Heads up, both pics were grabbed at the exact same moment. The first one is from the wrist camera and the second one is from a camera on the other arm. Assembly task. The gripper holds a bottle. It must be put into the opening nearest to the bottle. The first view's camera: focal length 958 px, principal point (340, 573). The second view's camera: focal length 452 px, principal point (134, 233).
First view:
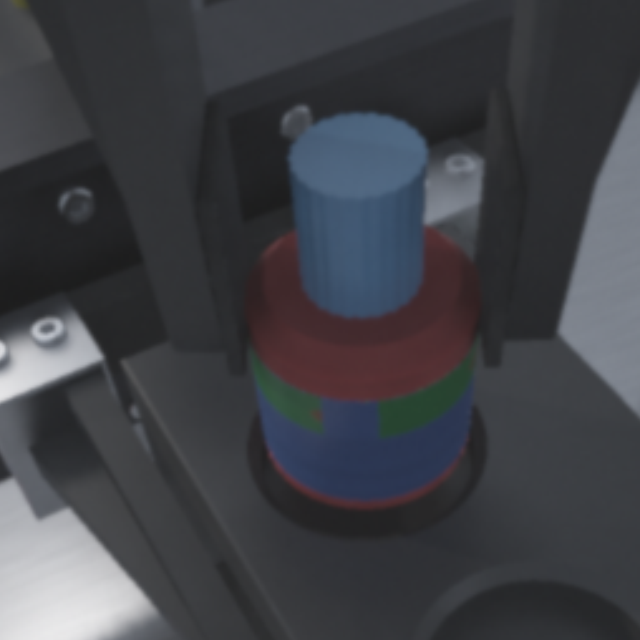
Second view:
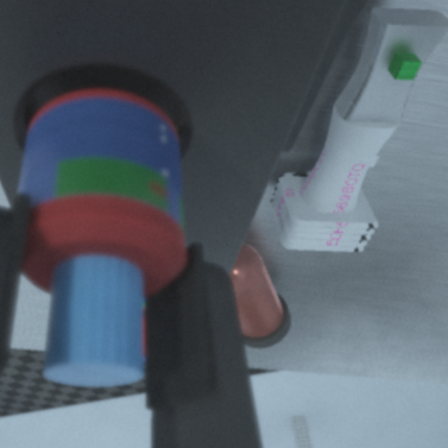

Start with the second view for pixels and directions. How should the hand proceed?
It's lined up and straight, so slide it straight in.
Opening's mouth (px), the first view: (366, 441)
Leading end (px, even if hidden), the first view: (366, 438)
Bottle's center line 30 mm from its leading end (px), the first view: (359, 204)
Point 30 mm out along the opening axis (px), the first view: (360, 209)
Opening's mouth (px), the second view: (103, 136)
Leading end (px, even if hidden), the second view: (104, 137)
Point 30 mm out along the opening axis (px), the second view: (94, 332)
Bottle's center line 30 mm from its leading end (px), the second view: (95, 334)
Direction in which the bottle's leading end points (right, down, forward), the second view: [0.00, -0.86, 0.51]
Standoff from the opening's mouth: 0 mm
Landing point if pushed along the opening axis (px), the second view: (104, 135)
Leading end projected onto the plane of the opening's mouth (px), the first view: (366, 440)
